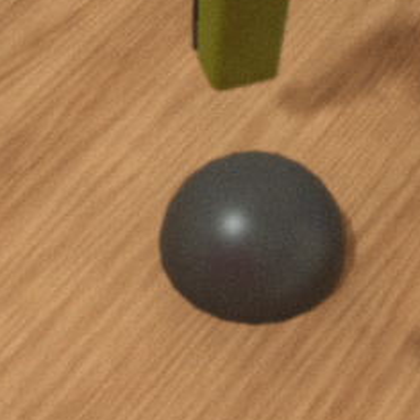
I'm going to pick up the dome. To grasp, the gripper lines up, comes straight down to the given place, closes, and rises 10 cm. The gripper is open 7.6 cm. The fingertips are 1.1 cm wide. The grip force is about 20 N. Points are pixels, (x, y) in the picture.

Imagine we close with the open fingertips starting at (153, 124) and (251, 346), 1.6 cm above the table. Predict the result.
It slips out of the fingers as they lift.
